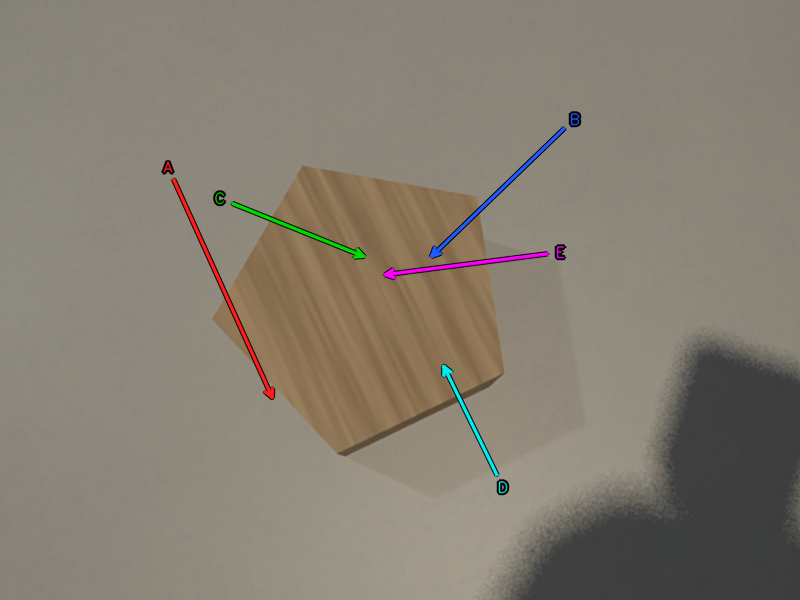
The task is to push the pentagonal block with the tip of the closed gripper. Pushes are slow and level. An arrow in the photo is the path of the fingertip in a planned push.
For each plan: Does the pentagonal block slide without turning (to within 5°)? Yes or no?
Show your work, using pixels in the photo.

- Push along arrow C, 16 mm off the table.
Center of mass: (368, 312)
Path: (232, 203) to (363, 256)
Looking along the push, its line passes 15 mm left of the center of mass.
Pushing on the left turns it clockwise.
Answer: No
